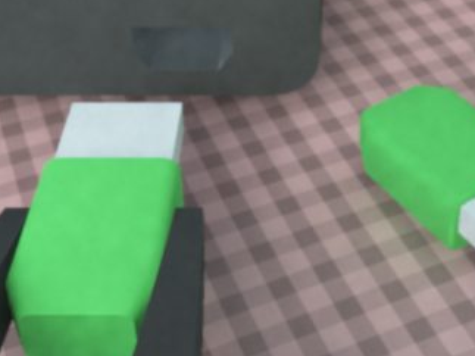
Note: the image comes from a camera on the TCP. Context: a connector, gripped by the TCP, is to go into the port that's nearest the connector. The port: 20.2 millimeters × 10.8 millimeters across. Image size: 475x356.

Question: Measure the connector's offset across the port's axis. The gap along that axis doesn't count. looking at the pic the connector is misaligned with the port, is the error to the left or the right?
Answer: to the left

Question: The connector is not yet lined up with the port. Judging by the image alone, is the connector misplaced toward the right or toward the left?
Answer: Toward the left
